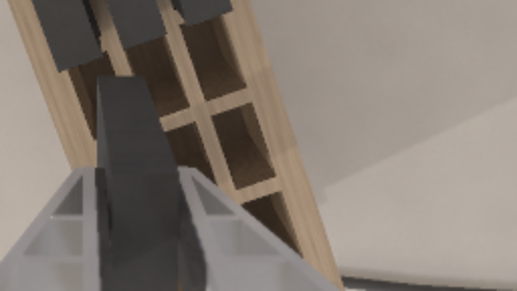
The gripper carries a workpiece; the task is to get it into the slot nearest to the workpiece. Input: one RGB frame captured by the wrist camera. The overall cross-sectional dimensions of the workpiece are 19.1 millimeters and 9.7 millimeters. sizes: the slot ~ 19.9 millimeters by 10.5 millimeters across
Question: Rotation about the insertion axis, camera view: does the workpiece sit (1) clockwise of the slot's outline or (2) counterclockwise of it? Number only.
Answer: 1

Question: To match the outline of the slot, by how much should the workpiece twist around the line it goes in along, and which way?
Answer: Anticlockwise, 20°.

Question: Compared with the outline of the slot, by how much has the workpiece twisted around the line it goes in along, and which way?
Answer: Clockwise, 20°.

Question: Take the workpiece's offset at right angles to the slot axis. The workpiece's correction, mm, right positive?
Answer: -4 mm

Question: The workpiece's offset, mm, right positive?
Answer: 4 mm

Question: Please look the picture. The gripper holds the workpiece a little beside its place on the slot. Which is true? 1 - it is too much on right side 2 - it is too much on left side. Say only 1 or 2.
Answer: 1
